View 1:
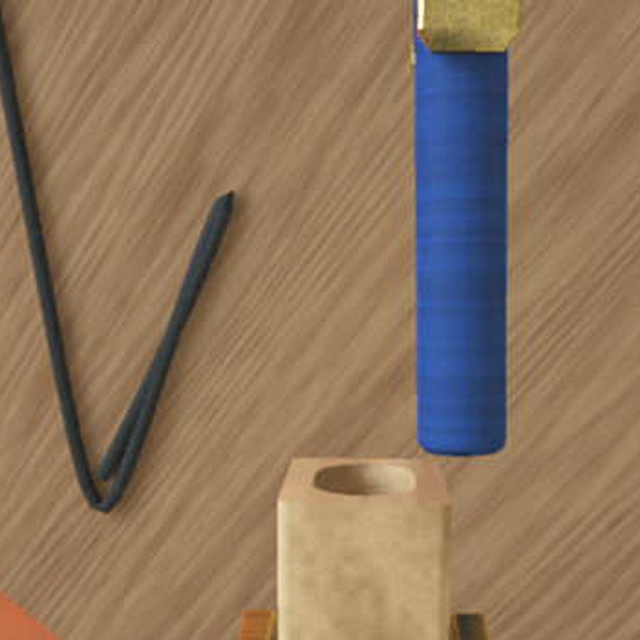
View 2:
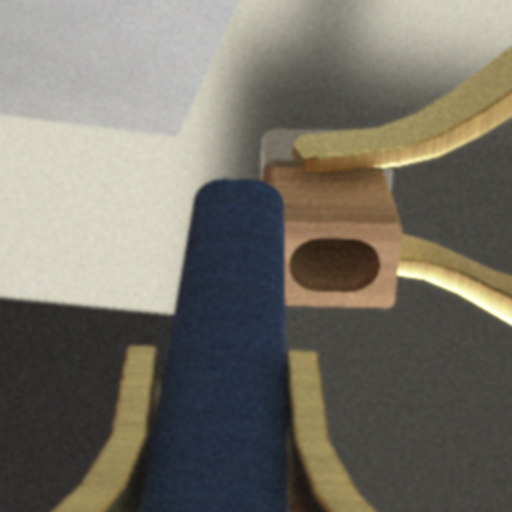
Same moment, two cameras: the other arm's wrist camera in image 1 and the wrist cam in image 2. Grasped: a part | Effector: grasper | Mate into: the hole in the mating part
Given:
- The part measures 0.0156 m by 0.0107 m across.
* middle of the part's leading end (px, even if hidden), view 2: (238, 204)
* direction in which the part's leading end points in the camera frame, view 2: [0.11, -0.48, 0.87]
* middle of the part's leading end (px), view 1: (460, 447)

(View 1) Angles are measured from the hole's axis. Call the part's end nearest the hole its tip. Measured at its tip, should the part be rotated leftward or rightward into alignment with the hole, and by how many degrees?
Leftward, 2°
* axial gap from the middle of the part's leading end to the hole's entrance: 0.4 mm

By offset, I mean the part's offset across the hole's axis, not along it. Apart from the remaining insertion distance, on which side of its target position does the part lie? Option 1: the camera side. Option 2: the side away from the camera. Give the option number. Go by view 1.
2

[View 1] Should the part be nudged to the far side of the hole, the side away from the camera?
No
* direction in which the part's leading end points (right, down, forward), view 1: [0.02, 0.99, 0.15]
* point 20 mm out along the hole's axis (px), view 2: (344, 331)
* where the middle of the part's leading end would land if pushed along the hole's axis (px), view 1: (460, 450)
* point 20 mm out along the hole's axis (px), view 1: (366, 292)
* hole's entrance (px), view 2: (334, 265)
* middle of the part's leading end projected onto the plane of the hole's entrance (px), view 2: (238, 203)

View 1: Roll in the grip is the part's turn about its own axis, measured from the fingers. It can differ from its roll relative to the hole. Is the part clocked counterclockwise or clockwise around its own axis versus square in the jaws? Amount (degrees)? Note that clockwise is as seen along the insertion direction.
0 deg
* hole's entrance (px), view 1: (364, 478)

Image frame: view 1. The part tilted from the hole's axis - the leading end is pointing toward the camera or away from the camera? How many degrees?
toward, 1 deg
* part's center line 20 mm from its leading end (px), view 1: (460, 285)
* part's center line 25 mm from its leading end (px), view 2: (231, 286)

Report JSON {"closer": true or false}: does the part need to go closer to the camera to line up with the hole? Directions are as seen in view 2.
{"closer": false}
